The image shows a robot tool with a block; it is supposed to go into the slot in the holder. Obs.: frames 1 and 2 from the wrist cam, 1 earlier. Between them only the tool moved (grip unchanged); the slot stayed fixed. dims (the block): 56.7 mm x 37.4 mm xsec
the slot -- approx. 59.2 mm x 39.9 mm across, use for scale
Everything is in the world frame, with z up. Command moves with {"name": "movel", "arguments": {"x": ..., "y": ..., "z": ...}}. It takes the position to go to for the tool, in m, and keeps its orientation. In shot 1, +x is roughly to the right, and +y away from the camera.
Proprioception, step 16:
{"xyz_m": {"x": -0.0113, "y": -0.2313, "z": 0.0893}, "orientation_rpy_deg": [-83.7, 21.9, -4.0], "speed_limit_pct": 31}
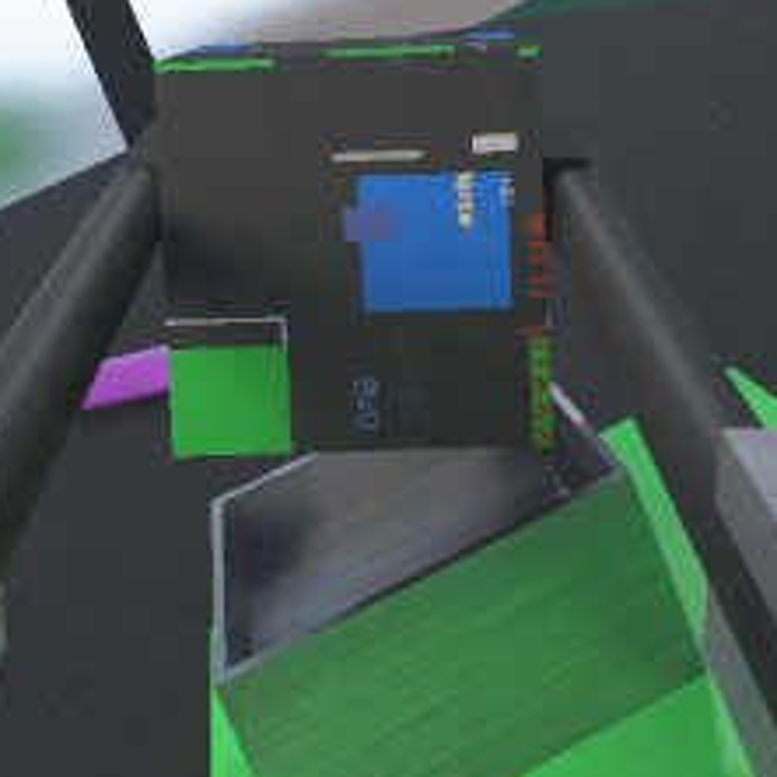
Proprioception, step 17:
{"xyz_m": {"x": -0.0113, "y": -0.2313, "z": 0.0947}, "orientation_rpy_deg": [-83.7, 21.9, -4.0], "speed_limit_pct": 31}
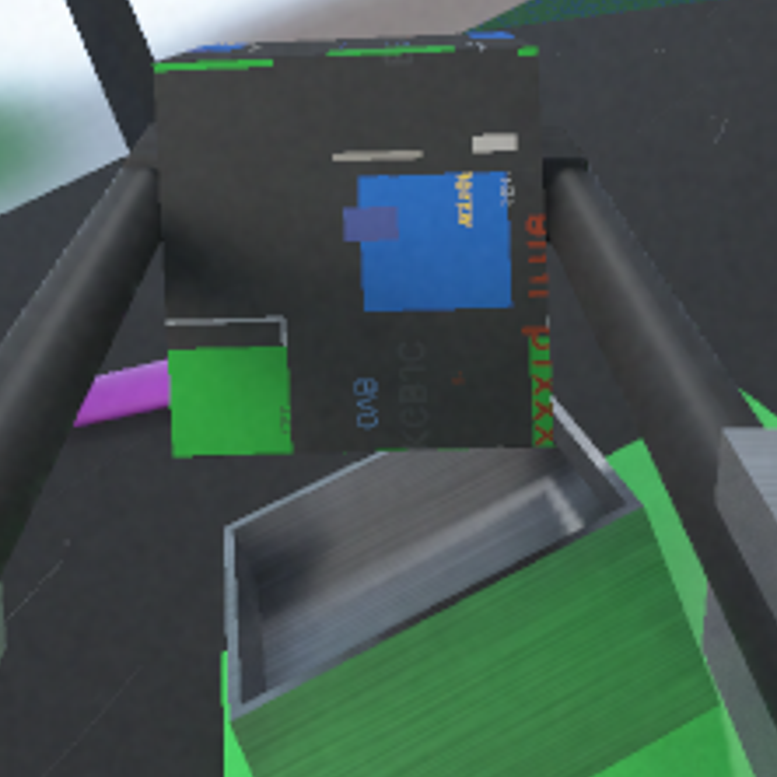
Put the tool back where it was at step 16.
{"name": "movel", "arguments": {"x": -0.0113, "y": -0.2313, "z": 0.0893}}
